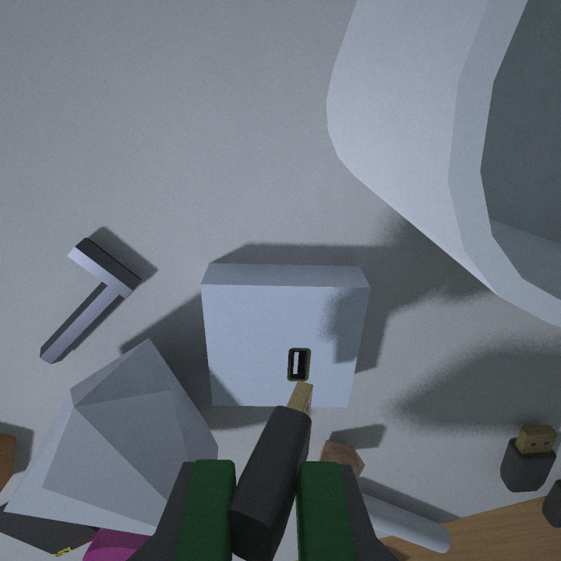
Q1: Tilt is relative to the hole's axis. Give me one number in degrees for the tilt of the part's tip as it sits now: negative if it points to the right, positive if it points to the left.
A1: -19°
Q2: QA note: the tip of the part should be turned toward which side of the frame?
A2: Left
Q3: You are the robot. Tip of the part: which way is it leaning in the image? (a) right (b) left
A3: a
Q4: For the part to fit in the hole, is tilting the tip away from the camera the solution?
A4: No
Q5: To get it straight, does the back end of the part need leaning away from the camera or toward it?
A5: Away from the camera
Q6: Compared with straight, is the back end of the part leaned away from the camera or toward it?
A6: Toward the camera
